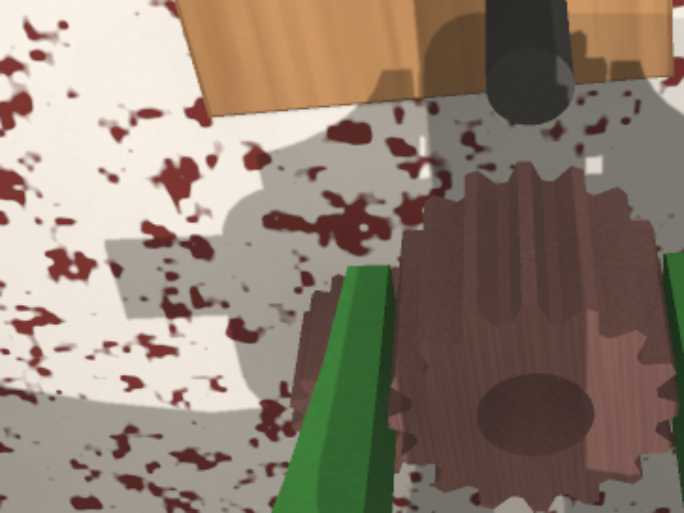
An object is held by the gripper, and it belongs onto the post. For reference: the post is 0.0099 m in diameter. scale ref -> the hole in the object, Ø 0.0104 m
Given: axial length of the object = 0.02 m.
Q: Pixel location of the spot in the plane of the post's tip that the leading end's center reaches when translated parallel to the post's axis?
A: [523, 129]
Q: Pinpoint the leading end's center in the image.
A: [529, 270]
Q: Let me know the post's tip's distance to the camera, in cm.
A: 14.8 cm
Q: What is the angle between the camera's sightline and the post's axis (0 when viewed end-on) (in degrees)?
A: 31 deg
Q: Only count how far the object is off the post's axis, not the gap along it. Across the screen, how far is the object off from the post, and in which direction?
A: 1 mm to the left
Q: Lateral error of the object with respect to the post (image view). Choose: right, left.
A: Left
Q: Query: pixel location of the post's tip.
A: [530, 87]
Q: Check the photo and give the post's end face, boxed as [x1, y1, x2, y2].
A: [485, 48, 574, 125]
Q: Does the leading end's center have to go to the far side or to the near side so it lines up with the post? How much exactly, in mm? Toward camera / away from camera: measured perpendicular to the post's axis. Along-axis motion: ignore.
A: near side, 5 mm
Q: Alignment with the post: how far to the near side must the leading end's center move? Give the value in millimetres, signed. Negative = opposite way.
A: 5
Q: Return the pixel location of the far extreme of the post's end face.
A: [531, 125]
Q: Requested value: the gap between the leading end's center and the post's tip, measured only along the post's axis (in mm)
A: 25 mm
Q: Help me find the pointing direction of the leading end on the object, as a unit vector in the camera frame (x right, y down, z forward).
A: [-0.03, -0.67, 0.74]
